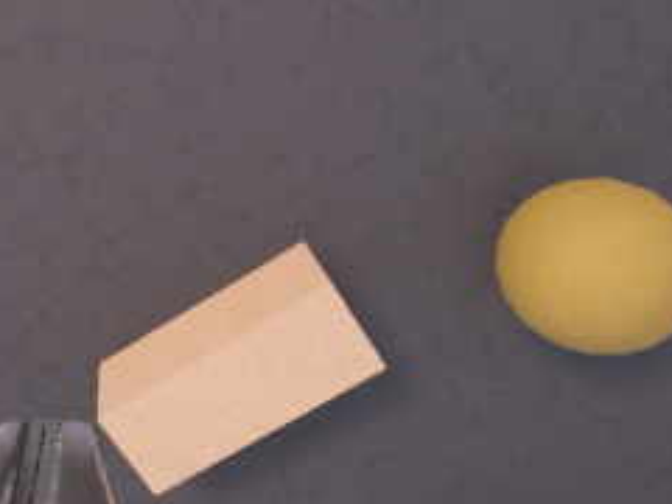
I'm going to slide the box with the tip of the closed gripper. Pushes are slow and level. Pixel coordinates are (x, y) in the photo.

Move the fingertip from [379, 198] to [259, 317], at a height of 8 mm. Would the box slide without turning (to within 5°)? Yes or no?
Yes
